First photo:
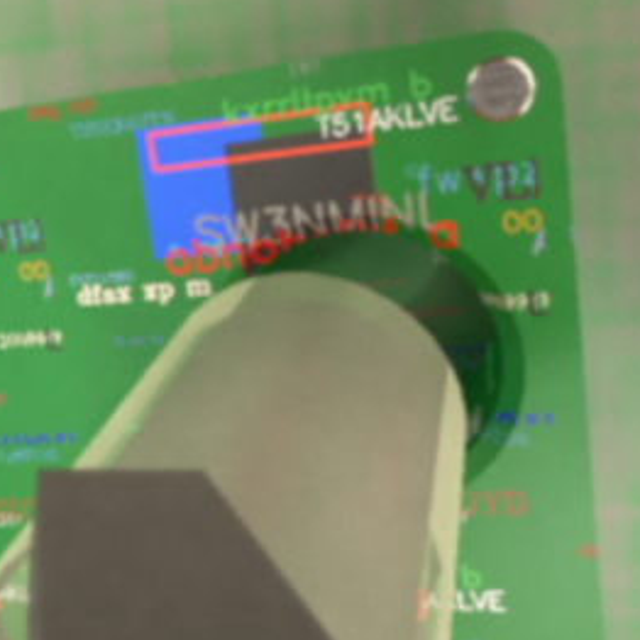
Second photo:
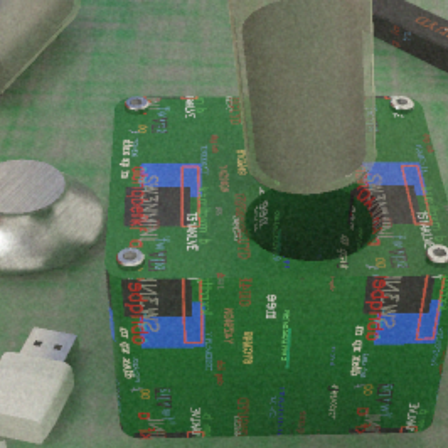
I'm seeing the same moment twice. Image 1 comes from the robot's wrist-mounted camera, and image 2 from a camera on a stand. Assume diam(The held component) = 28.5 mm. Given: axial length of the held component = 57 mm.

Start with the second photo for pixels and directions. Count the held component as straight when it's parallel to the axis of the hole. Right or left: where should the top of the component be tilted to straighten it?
right

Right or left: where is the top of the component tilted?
left

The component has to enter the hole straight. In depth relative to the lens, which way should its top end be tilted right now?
Toward the lens

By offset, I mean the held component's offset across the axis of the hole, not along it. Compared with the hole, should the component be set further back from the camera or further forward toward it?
Further forward

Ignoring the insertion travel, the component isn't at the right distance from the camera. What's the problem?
It's too far from the camera.
